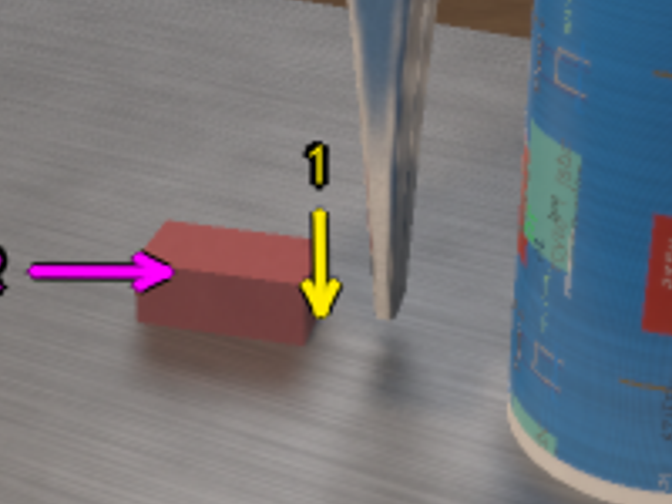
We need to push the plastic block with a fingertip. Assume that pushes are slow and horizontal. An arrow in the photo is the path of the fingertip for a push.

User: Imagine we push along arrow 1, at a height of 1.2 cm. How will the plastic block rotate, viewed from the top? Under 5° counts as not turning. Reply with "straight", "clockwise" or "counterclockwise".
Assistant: clockwise
